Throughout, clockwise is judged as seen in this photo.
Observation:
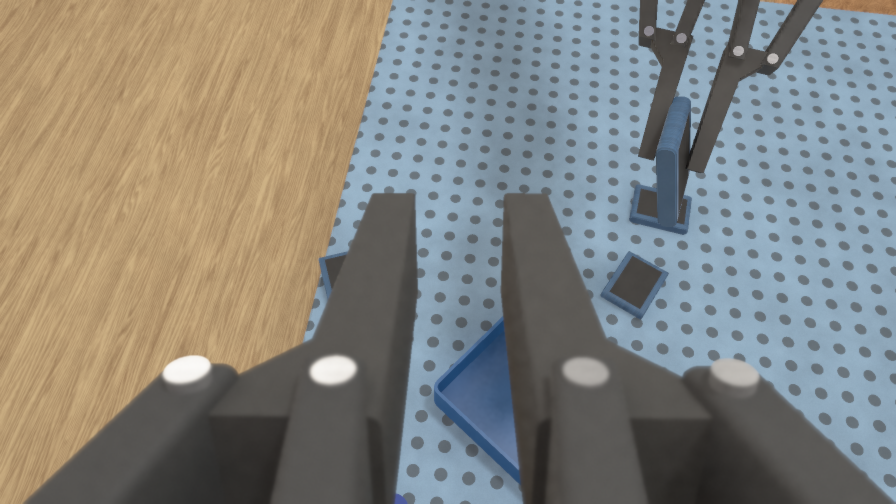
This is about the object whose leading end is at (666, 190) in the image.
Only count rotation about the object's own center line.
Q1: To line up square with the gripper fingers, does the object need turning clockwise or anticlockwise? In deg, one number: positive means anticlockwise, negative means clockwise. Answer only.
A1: -14.6
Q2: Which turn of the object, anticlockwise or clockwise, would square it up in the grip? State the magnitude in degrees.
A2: 14.6° clockwise
